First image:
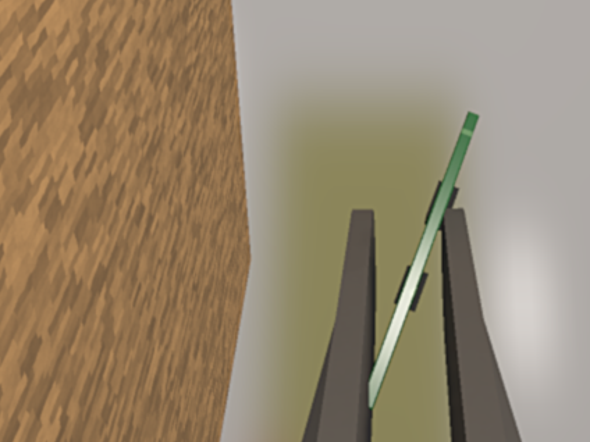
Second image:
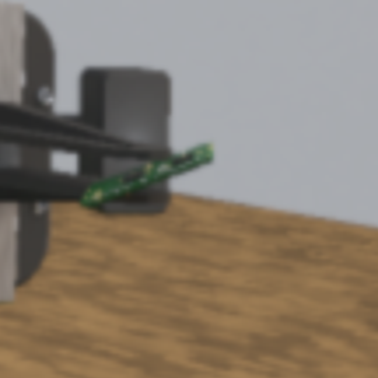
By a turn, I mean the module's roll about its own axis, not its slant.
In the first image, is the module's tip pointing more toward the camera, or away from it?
Away
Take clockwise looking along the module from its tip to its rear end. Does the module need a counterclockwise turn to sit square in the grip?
No
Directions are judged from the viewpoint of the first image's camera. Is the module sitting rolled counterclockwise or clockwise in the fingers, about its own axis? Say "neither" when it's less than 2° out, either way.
Clockwise
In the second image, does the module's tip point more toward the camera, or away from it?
Toward
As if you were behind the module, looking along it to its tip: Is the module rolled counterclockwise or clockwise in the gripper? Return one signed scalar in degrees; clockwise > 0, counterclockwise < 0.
22
